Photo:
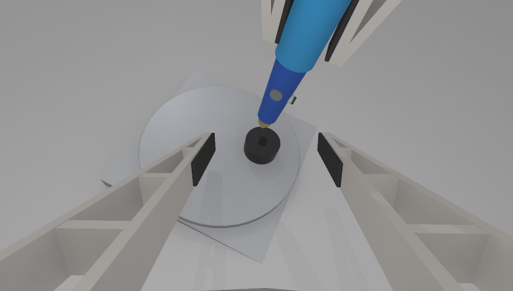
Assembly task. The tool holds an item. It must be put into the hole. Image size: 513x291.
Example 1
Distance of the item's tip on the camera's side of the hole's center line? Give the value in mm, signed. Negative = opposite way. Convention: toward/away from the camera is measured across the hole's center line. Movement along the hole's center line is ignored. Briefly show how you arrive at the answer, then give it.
Leading end at (262, 125), hole at (263, 141)
Gap along the axis ≈ 21.3 mm
Pushed straight in, it lands at (256, 146)
Its miss has a component of 7.6 px towards the camera
Scale that way ≈ 1.45 px/mm
Offset = 7.6 / 1.45 = 5.2 mm
Answer: 5.2
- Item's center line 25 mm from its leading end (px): (278, 93)
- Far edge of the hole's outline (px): (264, 136)
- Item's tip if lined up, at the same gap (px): (270, 119)
